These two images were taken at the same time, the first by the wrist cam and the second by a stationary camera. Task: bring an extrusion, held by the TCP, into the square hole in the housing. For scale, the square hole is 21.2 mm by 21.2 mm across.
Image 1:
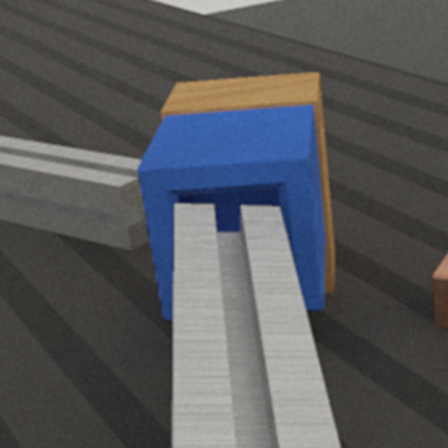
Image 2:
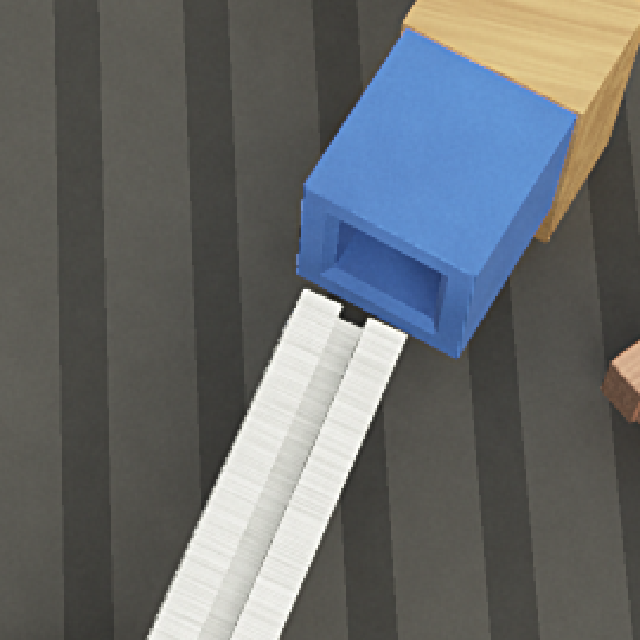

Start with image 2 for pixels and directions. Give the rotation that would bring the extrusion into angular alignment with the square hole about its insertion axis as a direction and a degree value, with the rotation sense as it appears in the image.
anticlockwise 9 deg

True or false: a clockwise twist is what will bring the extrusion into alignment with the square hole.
False

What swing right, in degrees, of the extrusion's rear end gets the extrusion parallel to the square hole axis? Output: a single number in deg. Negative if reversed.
-8

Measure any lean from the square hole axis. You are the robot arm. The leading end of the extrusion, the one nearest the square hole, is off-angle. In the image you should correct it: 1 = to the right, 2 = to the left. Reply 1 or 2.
1

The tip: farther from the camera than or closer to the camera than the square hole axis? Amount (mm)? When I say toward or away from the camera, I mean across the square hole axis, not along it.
closer, 4.4 mm

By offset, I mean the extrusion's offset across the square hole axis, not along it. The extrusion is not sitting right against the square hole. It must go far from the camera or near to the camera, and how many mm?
Far from the camera, by 4.4 mm.
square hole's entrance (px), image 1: [233, 242]
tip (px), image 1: [225, 253]
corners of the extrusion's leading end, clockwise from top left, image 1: [174, 203], [279, 206], [273, 299], [173, 298]
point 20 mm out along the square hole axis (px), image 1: [223, 283]
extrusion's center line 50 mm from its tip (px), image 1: [239, 385]
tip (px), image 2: [344, 331]
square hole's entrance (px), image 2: [382, 275]
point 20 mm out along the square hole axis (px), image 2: [328, 360]
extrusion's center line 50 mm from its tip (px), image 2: [239, 573]
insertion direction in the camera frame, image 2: [0.51, -0.80, 0.30]
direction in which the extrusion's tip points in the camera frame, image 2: [0.38, -0.87, 0.32]
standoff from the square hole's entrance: 15.3 mm
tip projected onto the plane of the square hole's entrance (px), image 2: [386, 266]
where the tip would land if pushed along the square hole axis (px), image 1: [233, 223]

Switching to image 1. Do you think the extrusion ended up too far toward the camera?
Yes
